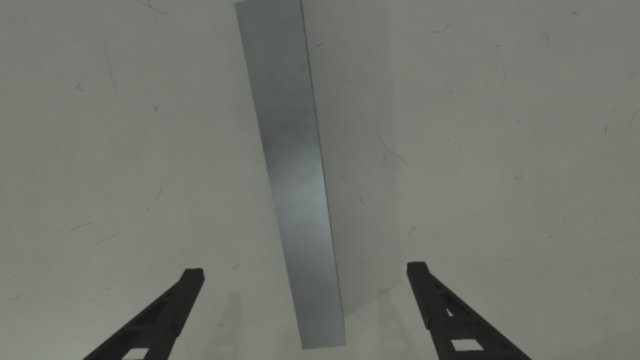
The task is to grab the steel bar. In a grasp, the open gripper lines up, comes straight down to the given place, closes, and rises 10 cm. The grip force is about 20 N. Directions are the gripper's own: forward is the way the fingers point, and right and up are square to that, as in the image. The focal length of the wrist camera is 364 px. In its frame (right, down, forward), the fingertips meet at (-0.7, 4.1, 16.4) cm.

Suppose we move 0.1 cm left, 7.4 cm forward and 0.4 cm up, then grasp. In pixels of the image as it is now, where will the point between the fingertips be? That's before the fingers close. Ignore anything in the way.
(307, 194)

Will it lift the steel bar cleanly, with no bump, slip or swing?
Yes.

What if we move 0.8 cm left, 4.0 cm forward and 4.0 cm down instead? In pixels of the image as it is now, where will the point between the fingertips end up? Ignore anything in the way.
(297, 284)

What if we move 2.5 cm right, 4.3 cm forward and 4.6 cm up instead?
(353, 142)
